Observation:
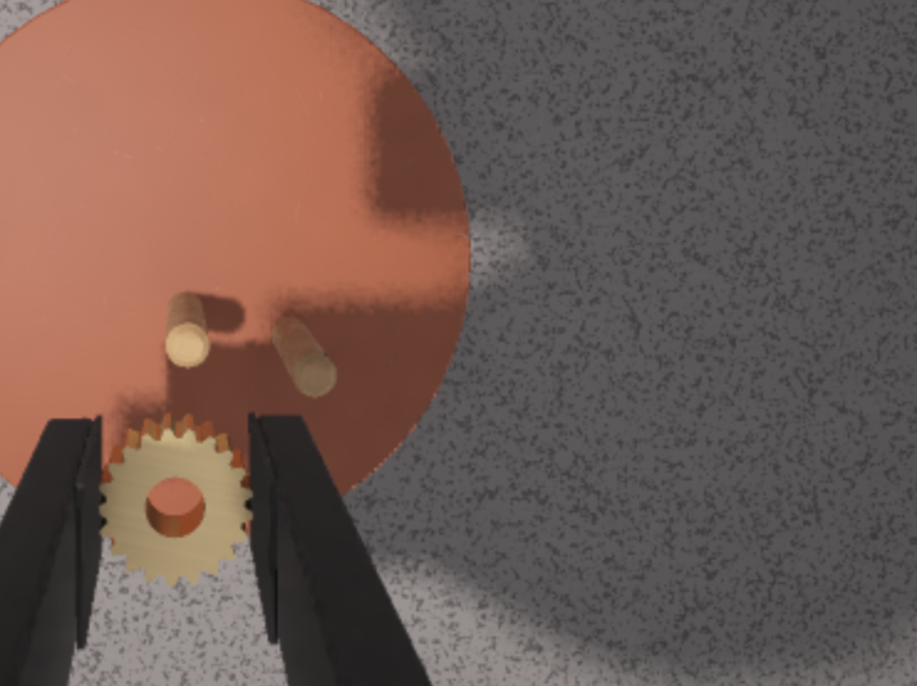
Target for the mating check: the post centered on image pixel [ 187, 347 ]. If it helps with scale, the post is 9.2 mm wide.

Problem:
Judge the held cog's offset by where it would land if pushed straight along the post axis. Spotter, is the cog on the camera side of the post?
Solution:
No

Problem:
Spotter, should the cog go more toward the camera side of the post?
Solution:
Yes

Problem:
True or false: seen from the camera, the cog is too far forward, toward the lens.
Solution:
False

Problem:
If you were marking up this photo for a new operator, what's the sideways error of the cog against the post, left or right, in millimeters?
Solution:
Left, 3.3 mm

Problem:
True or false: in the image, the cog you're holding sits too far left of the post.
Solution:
True

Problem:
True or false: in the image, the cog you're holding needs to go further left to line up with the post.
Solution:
False
